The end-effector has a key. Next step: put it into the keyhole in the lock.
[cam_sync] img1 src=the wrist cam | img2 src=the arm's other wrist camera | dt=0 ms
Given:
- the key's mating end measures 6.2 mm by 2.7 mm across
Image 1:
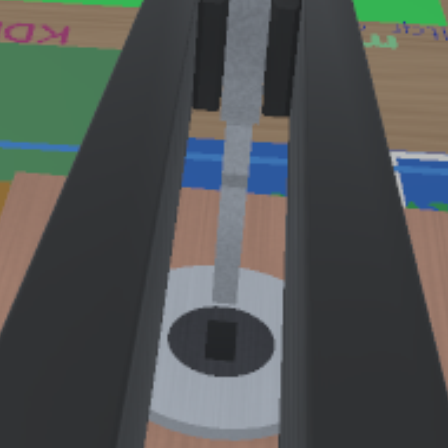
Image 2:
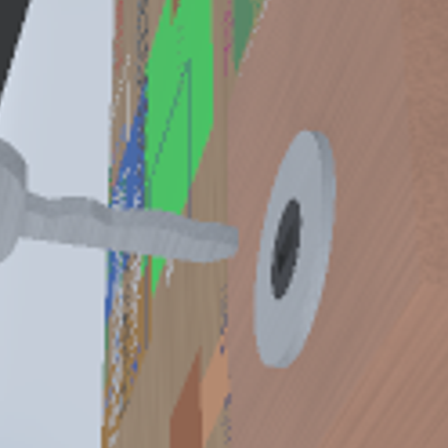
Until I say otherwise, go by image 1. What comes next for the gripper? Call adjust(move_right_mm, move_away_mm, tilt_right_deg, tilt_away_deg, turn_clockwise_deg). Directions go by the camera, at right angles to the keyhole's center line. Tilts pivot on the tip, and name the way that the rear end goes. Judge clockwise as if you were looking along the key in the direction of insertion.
adjust(0.1, 0.1, 0, 0, 0)
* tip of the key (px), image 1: (224, 298)
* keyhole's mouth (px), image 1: (221, 340)
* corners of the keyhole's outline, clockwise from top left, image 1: (208, 319), (237, 322), (234, 362), (204, 359)
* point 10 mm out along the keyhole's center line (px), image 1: (227, 269)
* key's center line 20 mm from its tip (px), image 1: (237, 144)
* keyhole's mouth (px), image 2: (285, 249)
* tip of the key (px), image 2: (236, 242)
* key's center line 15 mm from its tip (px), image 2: (113, 225)
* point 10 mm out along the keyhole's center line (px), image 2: (204, 238)
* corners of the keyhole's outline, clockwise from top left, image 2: (293, 220), (294, 243), (278, 277), (277, 254)
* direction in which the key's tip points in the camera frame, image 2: [0.99, 0.12, 0.10]
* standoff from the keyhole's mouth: 6.1 mm
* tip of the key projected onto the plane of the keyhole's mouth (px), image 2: (286, 249)
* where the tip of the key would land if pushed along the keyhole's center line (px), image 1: (220, 341)
